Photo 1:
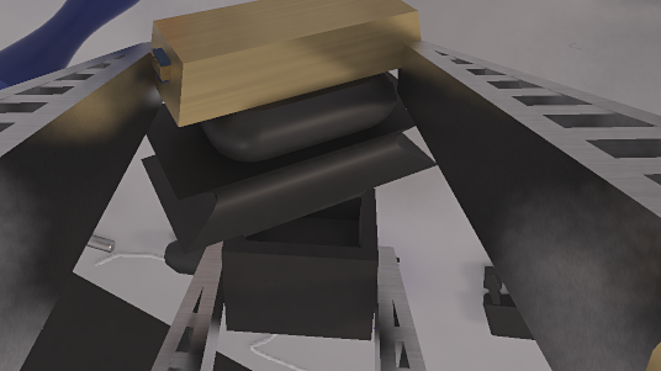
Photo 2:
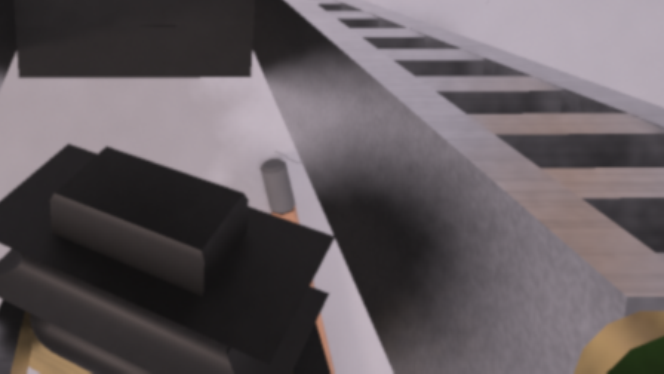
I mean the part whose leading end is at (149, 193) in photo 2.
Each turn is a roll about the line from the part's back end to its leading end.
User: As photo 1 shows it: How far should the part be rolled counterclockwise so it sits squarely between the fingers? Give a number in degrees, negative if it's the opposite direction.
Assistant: -25
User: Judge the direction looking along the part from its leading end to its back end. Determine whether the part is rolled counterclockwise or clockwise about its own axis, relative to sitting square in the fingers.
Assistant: clockwise
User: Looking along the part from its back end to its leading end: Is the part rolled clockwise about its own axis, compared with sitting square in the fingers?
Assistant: no
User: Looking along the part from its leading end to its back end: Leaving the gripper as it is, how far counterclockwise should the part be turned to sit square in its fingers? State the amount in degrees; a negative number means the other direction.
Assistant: 25
